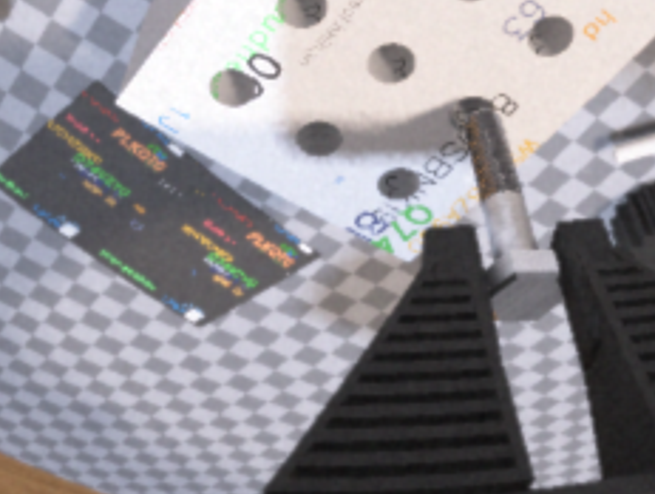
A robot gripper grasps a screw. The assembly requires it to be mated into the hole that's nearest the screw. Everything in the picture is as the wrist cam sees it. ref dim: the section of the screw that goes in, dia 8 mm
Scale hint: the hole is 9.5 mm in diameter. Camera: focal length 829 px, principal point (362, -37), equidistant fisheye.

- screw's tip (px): (482, 123)
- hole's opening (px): (471, 114)
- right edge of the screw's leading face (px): (501, 118)
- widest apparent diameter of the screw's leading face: 39 px
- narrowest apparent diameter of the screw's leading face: 29 px
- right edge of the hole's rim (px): (494, 108)
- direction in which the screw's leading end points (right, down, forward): [-0.05, -0.48, 0.88]
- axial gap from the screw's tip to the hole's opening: 5.4 mm
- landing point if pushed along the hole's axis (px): (478, 107)
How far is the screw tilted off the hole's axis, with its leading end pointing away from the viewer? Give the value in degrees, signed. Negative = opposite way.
-1
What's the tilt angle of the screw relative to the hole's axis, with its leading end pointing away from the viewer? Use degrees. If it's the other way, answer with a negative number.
-1
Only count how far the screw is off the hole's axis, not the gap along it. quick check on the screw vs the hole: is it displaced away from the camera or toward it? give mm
toward the camera, 1.4 mm
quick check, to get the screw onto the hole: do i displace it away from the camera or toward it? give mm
away from the camera, 1.4 mm
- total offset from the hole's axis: 2.2 mm
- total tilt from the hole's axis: 1 degree
